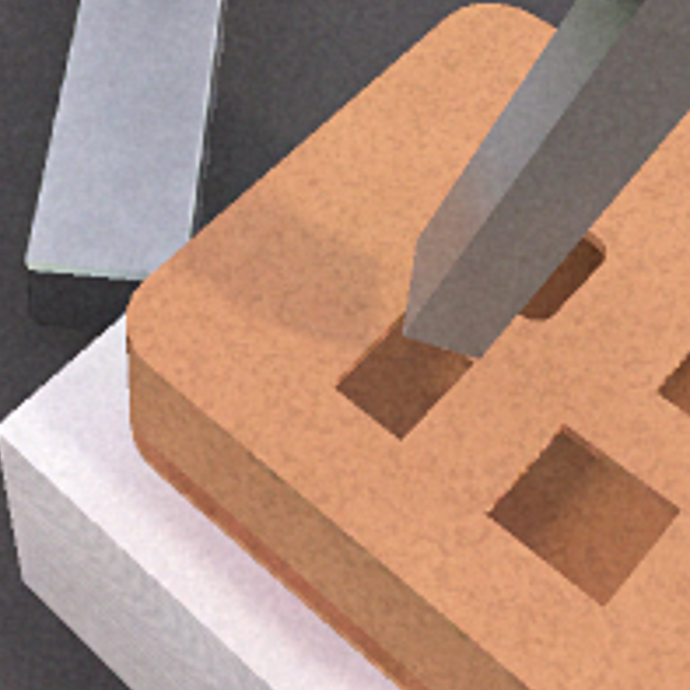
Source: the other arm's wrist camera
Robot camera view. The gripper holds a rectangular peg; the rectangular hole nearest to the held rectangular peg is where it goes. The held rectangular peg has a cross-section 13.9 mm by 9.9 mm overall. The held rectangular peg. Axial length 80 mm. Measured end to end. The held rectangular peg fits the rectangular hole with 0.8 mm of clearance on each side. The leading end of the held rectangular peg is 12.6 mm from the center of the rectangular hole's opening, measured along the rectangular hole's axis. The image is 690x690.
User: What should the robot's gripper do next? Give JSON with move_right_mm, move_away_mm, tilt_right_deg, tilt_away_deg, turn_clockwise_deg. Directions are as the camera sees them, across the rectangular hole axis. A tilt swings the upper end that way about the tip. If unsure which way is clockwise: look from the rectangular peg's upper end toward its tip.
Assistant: {"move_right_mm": -3.3, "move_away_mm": -4.1, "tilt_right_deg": -13, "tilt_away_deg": 2, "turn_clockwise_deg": 31}
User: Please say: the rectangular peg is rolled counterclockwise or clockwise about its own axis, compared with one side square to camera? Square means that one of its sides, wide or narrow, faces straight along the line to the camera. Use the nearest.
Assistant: Counterclockwise
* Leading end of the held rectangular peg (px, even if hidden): [445, 301]
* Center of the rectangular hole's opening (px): [402, 373]
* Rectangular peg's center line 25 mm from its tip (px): [521, 199]
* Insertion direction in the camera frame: [0.03, 0.67, 0.75]
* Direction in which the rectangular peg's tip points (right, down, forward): [-0.17, 0.58, 0.80]
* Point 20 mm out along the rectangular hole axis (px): [420, 287]
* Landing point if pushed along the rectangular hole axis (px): [433, 354]
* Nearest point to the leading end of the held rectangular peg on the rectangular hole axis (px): [413, 321]
